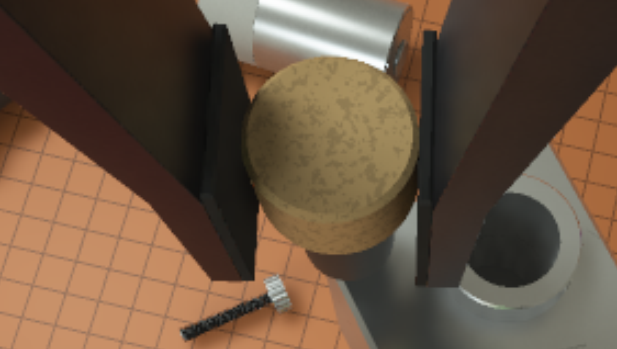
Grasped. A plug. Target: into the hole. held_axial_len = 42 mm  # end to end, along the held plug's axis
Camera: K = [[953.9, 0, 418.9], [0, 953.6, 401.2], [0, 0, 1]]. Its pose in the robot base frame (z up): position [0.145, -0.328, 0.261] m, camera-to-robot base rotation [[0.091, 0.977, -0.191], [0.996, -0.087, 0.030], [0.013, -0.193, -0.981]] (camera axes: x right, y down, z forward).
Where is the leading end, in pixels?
(348, 237)
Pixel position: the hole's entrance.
(510, 239)
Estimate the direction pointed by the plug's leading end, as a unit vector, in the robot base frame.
[-0.02, 0.01, -1.00]
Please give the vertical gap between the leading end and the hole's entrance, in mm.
1.8 mm
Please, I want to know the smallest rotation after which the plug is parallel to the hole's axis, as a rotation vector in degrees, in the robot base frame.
[0, -1, 0]
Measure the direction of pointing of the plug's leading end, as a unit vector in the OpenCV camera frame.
[-0.01, 0.18, 0.98]
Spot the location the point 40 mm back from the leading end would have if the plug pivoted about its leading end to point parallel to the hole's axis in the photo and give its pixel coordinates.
(332, 135)
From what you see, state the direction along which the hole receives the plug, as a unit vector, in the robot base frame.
[0.00, 0.00, -1.00]
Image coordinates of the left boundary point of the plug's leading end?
(304, 234)
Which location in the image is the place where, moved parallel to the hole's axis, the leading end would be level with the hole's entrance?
(349, 241)
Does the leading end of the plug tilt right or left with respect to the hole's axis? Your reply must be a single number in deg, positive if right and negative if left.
0
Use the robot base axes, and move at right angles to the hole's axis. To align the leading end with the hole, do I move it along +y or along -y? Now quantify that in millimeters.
+y, 29.7 mm
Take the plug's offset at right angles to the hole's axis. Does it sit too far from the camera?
No.
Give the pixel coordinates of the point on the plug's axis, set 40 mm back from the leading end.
(330, 140)
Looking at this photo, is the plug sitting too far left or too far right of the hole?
It's sitting too far left.
